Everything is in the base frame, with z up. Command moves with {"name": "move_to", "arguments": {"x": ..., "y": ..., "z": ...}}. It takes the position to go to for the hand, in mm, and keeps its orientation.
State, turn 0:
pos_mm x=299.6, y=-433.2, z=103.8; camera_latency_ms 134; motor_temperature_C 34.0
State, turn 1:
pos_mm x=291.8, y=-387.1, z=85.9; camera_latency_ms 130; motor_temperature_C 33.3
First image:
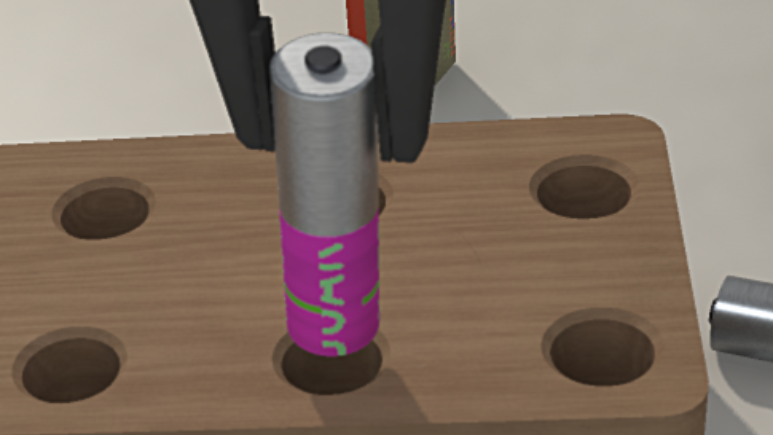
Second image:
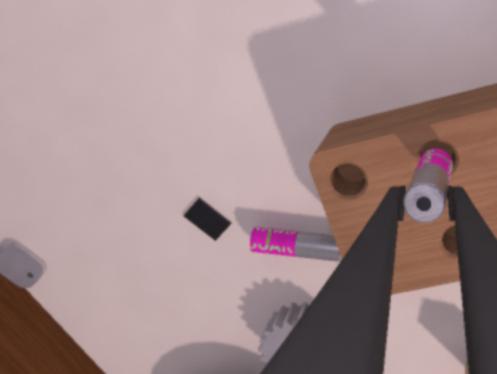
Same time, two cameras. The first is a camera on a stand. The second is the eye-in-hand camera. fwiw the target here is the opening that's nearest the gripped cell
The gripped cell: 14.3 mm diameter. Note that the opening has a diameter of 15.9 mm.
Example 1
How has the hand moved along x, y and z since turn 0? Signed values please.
x=-7.8, y=46.1, z=-17.9
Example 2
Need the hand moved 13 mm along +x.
{"name": "move_to", "arguments": {"x": 304.8, "y": -387.1, "z": 85.9}}
